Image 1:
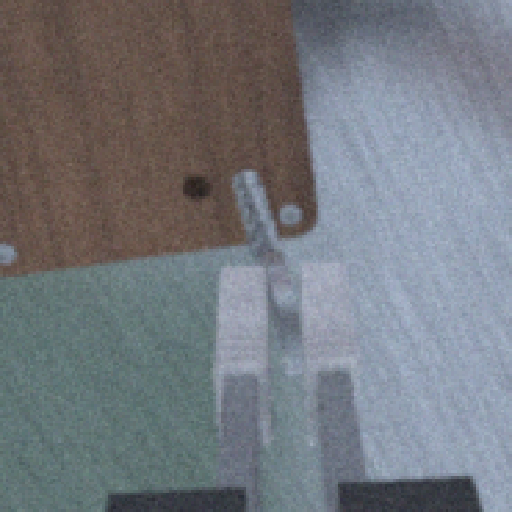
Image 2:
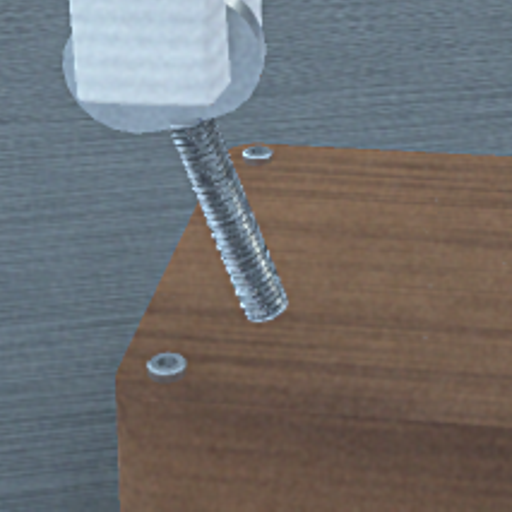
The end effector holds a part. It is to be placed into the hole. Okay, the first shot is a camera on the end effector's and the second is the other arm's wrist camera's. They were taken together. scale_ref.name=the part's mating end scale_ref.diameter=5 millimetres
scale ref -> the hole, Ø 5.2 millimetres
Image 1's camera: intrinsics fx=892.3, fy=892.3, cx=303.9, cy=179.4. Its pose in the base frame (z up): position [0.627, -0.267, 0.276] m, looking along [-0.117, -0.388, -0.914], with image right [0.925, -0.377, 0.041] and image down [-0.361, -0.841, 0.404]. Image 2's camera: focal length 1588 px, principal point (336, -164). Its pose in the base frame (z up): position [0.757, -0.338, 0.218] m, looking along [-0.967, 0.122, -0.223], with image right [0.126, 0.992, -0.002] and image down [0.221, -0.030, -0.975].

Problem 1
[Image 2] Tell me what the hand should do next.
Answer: Tilt the part's rear end 18° right and 6° away from the camera, pivoting on its tip. Move the part 10.1 mm away from the camera. Then guide it straight in.
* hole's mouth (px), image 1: (196, 188)
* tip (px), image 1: (246, 180)
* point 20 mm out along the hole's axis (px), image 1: (188, 238)
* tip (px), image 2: (267, 309)
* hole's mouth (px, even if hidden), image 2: (263, 299)
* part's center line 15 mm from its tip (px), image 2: (221, 197)
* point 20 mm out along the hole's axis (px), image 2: (261, 140)
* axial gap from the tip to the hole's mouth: 4.5 mm
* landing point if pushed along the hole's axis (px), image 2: (268, 345)
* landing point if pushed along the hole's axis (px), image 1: (246, 170)

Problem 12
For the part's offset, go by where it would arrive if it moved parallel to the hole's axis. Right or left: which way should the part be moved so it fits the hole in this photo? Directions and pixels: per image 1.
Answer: left
